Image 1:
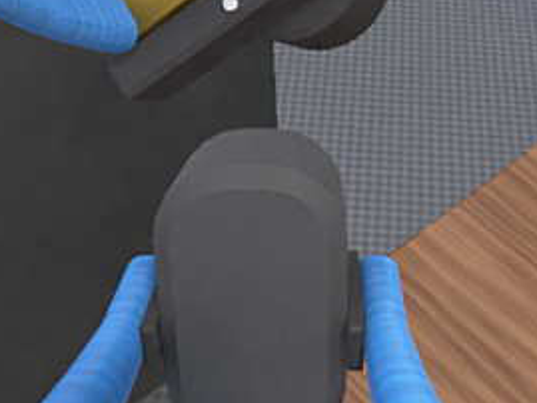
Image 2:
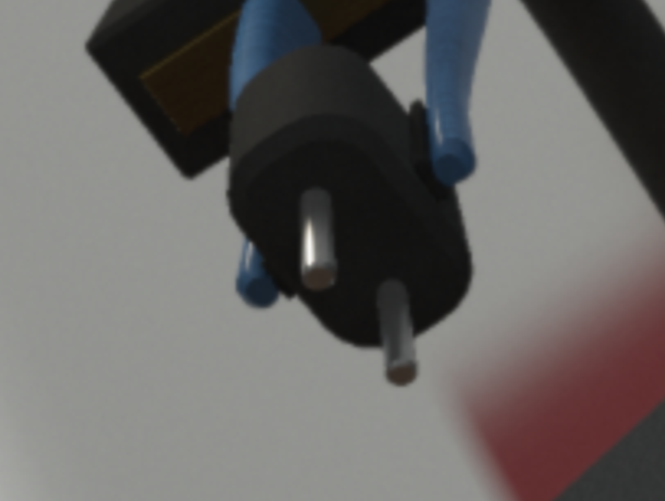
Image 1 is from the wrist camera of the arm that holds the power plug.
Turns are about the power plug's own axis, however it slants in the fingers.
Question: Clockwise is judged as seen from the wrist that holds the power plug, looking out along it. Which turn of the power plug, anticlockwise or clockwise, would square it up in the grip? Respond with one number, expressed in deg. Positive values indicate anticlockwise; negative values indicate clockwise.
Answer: 0
